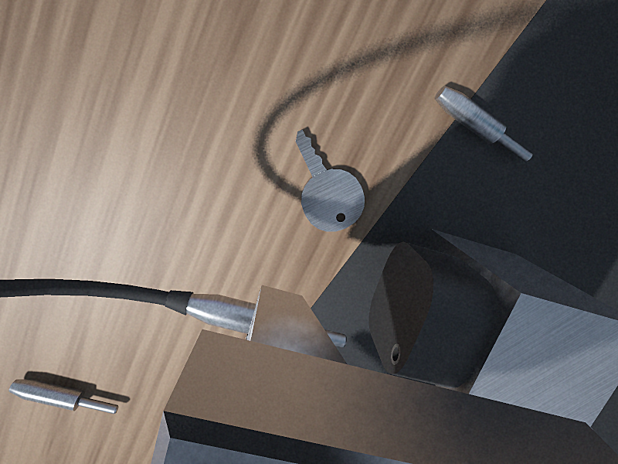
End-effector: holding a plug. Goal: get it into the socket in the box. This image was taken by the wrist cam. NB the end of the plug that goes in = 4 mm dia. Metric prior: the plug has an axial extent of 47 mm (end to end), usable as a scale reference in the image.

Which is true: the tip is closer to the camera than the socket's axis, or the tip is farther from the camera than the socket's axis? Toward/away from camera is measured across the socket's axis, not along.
Closer
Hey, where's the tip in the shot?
(345, 341)
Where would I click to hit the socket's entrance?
(395, 354)
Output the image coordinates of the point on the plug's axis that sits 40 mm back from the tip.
(215, 309)
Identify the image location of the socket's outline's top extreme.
(396, 347)
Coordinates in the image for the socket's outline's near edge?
(398, 354)
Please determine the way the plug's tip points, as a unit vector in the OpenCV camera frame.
[0.95, 0.27, 0.13]
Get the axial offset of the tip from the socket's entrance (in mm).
17.6 mm
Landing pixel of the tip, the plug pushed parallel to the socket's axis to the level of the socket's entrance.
(398, 354)
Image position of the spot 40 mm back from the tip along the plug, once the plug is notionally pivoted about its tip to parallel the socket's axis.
(215, 309)
